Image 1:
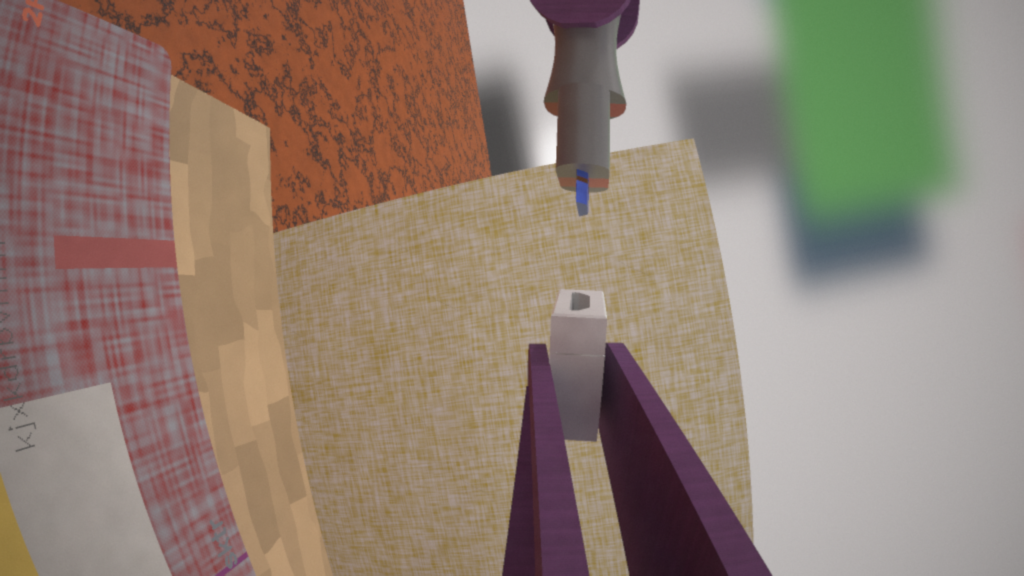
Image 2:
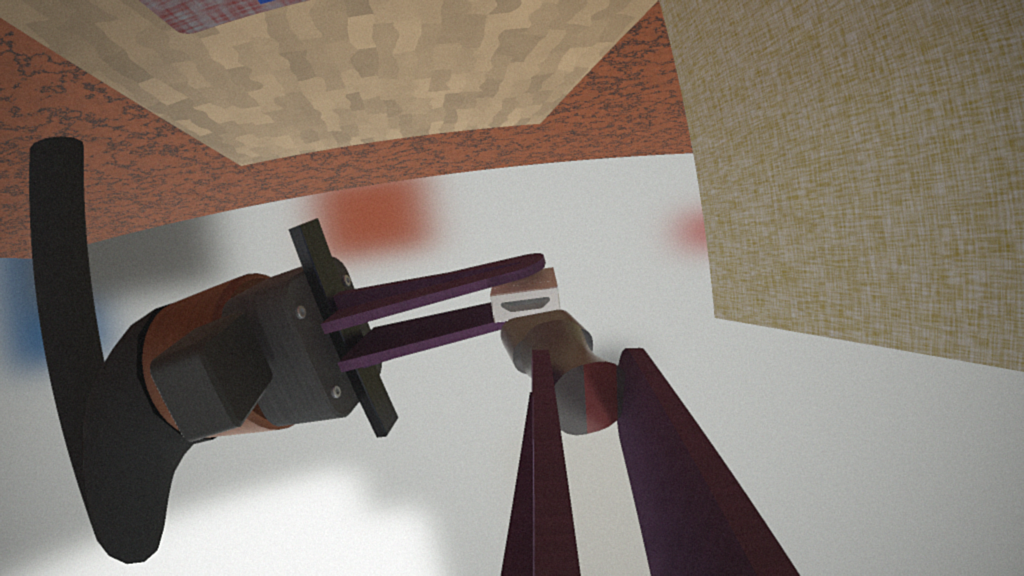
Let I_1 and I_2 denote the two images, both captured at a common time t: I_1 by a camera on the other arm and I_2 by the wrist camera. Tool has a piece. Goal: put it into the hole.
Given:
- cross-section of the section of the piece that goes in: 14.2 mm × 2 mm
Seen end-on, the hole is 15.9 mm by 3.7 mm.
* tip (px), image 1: (582, 209)
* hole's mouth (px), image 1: (580, 300)
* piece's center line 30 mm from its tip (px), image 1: (585, 67)
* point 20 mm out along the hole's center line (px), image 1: (584, 194)
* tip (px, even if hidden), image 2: (532, 323)
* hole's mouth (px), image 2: (525, 305)
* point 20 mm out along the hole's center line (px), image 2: (526, 328)
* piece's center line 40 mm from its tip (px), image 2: (579, 384)
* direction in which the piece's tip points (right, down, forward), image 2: [-0.21, -0.26, 0.94]
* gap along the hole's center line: 17.1 mm
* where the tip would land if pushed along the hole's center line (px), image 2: (531, 303)
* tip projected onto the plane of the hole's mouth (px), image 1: (578, 298)
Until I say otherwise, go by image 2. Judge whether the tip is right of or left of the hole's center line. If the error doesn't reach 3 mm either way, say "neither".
neither
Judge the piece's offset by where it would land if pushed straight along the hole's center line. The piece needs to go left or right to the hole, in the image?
Left
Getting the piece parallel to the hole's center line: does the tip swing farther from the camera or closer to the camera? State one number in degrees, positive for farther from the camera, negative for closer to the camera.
-1.4
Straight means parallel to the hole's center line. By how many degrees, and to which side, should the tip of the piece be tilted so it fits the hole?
13.6° to the right
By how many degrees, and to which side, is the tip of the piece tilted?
13.6° to the left
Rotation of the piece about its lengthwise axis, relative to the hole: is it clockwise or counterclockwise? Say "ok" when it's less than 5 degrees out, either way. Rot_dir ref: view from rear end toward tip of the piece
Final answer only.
ok
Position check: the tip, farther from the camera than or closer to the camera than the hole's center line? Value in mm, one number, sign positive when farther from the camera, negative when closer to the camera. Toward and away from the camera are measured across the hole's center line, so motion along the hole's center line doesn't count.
-0.5
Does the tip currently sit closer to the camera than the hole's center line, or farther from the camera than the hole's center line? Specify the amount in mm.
closer, 0.5 mm
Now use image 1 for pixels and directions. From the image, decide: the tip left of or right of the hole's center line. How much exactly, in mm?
left, 0.3 mm
